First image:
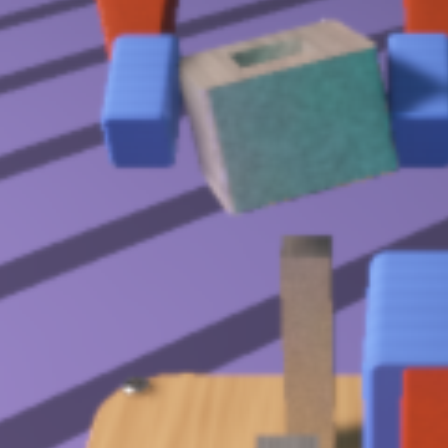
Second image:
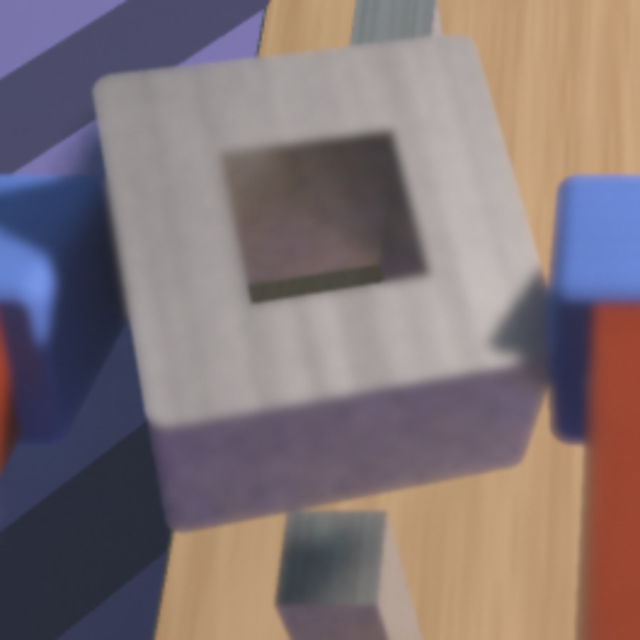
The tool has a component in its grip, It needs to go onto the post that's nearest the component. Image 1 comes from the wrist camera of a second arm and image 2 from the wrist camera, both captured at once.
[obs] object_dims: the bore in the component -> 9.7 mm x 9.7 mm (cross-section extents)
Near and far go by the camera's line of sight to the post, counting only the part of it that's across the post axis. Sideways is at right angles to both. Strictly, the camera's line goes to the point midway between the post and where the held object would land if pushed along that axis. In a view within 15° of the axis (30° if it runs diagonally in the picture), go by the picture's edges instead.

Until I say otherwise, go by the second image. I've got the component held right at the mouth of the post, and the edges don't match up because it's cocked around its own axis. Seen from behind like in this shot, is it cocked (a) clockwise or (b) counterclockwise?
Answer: b
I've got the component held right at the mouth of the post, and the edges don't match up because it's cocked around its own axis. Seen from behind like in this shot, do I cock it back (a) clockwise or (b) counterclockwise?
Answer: a
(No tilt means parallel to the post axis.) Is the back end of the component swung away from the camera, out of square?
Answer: No
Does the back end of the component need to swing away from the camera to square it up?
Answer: Yes
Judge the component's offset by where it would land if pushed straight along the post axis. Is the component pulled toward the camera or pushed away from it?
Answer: pushed
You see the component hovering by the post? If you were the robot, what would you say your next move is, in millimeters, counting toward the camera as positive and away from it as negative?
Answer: +7.3 mm
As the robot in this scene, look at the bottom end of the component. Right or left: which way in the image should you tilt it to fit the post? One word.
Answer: right
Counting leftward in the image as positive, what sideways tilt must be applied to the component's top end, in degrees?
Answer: 8°
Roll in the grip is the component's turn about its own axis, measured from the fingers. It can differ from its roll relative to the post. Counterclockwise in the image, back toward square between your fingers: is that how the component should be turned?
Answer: No
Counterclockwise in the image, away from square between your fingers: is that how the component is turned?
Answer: Yes
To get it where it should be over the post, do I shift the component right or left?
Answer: left
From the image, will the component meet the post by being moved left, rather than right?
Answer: Yes
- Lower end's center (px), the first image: (296, 171)
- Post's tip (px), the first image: (306, 246)
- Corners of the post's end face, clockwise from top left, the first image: (282, 235), (332, 235), (330, 257), (279, 258)
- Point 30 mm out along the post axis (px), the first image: (302, 36)
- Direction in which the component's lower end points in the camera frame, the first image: [0.17, 0.90, 0.41]
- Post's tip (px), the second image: (331, 557)
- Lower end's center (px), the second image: (319, 341)
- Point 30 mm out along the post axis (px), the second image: (244, 314)
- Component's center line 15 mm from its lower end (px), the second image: (324, 221)
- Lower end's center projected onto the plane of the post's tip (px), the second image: (351, 451)
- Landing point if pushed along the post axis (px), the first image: (299, 273)
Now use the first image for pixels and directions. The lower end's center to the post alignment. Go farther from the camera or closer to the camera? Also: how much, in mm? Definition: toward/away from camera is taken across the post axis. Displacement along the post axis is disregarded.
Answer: Farther, 8.0 mm
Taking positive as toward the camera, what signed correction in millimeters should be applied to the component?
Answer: -8.0 mm
